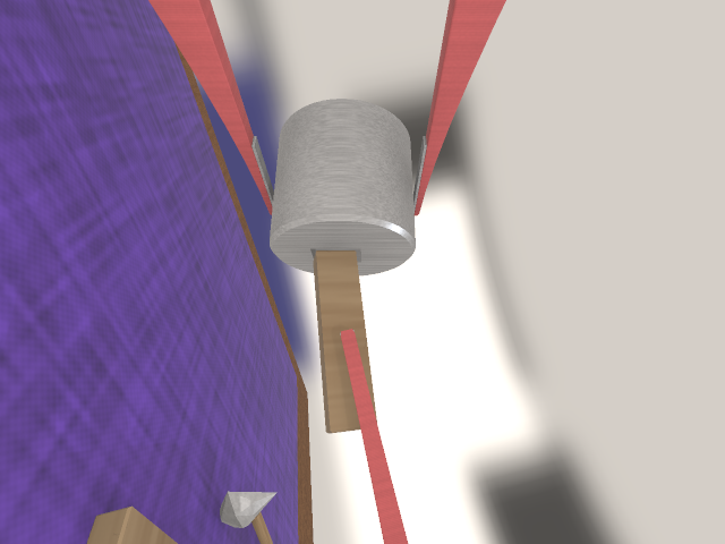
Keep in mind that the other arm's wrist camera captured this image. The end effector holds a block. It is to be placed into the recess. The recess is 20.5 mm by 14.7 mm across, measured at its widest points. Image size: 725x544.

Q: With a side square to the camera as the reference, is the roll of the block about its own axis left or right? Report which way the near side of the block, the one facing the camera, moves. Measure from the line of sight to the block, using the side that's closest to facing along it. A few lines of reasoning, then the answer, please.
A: Across its tip, its midline runs from (316, 255) to (351, 255)
Square to the camera, that would run from (316, 256) to (351, 253)
So it's rolled about 12° right
So: Right

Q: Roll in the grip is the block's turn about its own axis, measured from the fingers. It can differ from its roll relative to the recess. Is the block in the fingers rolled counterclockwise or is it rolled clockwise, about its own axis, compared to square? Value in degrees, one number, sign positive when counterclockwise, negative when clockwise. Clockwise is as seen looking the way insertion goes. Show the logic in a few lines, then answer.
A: Across its tip, its midline runs from (316, 255) to (351, 255)
Square in the fingers, that would run from (316, 257) to (351, 253)
So it's rolled about 13° clockwise
So: -13

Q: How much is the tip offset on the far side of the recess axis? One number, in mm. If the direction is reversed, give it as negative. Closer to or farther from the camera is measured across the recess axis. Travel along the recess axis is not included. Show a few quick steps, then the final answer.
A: Tip at (334, 255), recess at (336, 255)
Gap along the axis ≈ 1.2 mm
Pushed straight in, it lands at (334, 252)
Its miss has a component of 3.1 px toward the camera
Scale that way ≈ 0.95 px/mm
Offset = 3.1 / 0.95 = 3.3 mm
So: -3.3

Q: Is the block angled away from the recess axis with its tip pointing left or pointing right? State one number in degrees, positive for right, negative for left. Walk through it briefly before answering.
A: Tip at (334, 255)
50 mm back along its center line: (346, 378)
If it were straight, that would be at (330, 380)
The difference has a component of 16.1 px right
At about 2.75 px/mm, that's 16.1 / 2.75 = 5.9 mm
Its back end leans asin(5.9 / 50) = 7° that way, so its tip points left
So: -7

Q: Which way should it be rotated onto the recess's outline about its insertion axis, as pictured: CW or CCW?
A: CCW

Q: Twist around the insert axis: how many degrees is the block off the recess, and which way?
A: 14°, clockwise
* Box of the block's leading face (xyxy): [314, 250, 353, 260]
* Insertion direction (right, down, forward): [0.00, -0.93, 0.36]
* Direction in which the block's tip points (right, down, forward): [-0.12, -0.91, 0.39]
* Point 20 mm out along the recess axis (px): (335, 301)
